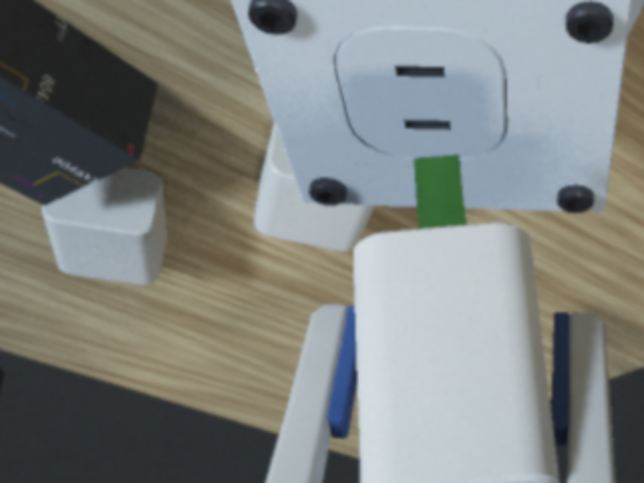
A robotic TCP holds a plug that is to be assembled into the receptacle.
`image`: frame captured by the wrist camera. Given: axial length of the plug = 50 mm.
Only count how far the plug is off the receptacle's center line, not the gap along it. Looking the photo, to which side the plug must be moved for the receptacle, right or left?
Left
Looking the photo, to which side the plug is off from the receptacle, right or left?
Right
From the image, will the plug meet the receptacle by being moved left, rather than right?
Yes
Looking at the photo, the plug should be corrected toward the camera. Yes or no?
No
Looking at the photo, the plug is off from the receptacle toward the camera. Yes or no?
Yes
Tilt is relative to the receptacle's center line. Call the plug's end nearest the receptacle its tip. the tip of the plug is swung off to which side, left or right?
left
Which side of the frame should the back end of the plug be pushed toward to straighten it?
Left
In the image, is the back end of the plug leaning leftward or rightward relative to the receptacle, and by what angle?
Rightward, 7.6°
